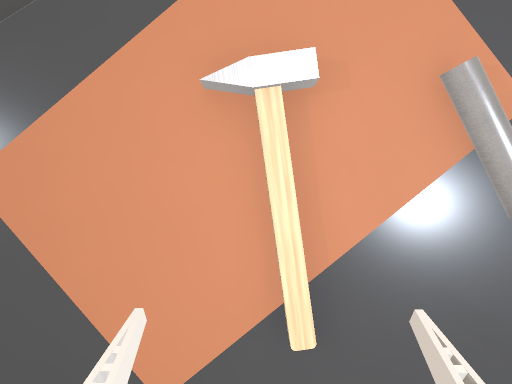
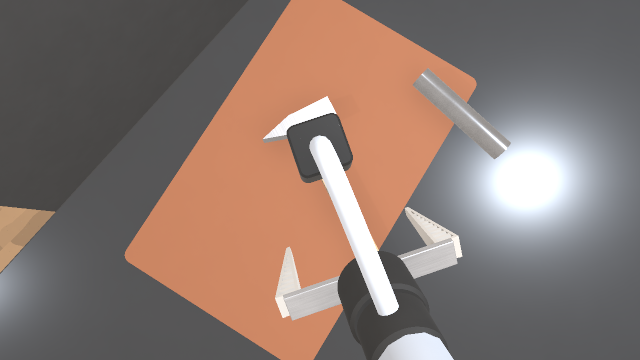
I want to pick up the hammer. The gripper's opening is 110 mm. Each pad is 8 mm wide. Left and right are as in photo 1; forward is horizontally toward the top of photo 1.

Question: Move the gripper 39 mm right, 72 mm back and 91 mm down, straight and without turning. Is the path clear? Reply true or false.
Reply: true

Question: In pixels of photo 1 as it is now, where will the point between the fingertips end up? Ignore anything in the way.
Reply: (322, 356)

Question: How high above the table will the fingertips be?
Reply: 43 mm
